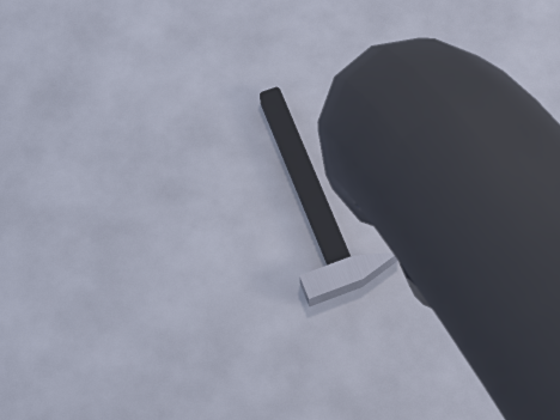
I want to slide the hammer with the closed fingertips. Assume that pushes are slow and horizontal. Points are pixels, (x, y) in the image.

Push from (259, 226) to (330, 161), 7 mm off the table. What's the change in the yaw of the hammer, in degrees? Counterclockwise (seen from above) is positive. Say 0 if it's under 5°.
-22
